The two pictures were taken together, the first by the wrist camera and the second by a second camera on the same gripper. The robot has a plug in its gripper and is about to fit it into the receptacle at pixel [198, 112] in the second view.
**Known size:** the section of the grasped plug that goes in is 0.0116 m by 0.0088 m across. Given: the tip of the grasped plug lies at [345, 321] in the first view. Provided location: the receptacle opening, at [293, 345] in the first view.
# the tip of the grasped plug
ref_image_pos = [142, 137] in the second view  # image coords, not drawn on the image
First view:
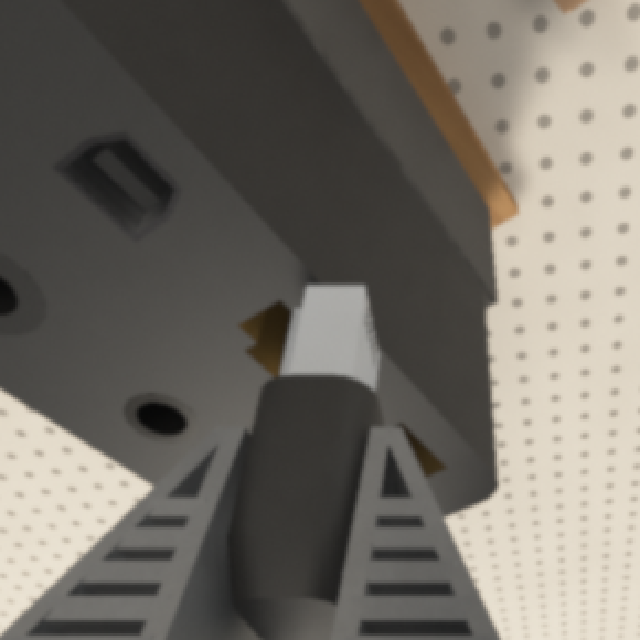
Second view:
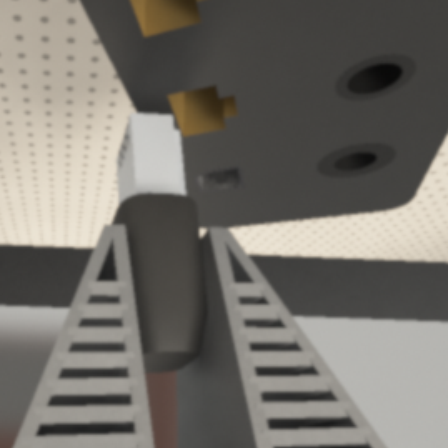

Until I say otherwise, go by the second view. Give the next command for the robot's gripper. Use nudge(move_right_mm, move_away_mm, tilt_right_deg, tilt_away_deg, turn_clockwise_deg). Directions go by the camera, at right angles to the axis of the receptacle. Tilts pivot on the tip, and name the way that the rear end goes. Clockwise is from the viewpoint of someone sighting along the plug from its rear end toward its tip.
nudge(8.8, -2.6, -5, 7, -30)

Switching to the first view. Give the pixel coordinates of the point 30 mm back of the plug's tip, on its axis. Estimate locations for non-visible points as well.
[310, 545]

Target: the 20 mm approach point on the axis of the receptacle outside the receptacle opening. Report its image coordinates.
[268, 463]

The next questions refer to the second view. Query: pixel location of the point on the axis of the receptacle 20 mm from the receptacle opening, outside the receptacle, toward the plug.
[197, 237]

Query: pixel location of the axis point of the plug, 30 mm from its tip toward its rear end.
[155, 311]

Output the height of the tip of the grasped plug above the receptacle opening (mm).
2.0 mm

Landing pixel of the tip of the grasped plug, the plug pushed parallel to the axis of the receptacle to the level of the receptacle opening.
[142, 125]

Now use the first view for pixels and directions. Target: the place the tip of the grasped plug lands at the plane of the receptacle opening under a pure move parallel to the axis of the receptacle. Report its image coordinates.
[346, 311]

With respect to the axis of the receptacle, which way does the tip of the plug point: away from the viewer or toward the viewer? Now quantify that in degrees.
toward, 9 degrees

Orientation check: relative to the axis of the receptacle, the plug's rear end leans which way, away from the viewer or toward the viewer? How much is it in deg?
away, 9 degrees
